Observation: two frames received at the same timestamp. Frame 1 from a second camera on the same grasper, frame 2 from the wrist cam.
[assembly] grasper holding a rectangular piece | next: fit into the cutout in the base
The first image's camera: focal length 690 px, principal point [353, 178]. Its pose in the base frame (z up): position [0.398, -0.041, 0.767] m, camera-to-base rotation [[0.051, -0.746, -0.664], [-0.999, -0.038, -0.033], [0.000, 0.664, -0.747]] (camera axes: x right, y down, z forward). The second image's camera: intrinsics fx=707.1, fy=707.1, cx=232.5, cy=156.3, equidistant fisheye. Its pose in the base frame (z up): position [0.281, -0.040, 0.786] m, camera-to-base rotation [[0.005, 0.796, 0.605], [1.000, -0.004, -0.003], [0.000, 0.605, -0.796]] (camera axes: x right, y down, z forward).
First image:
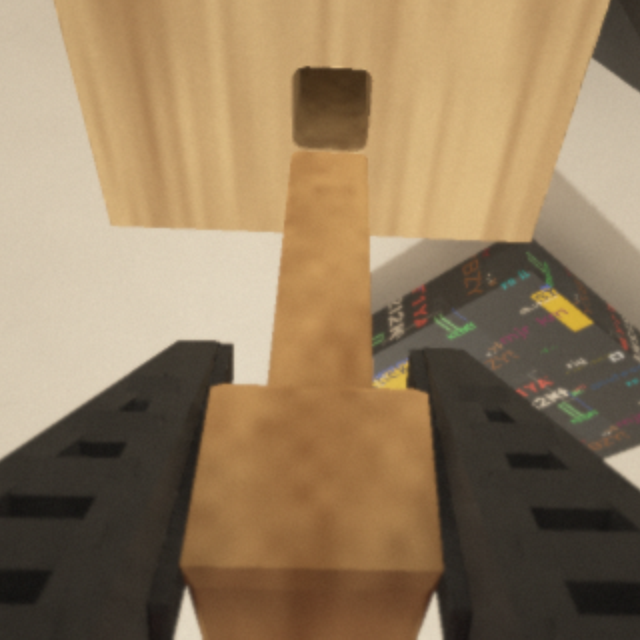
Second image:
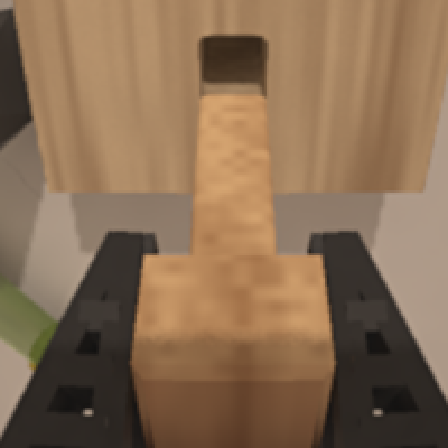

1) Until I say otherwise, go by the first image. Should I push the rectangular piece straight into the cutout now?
Yes. It's lined up and straight, so push it straight in.
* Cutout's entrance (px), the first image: [331, 110]
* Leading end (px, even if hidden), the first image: [328, 186]
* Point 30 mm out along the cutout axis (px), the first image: [325, 270]
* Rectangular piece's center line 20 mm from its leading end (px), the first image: [323, 313]
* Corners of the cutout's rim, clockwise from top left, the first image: [292, 66], [373, 70], [366, 151], [293, 147]
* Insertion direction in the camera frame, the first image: [0.00, -0.66, 0.75]
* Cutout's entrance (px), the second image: [232, 74]
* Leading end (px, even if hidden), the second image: [232, 129]
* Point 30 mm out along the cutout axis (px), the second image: [232, 193]
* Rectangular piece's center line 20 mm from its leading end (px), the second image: [232, 222]
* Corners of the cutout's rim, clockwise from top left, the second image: [198, 35], [267, 35], [265, 111], [200, 111]
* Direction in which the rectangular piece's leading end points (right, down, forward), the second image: [0.00, -0.60, 0.80]
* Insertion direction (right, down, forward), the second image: [0.00, -0.60, 0.80]
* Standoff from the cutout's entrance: 15.8 mm
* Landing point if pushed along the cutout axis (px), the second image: [232, 73]
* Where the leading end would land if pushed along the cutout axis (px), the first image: [331, 112]
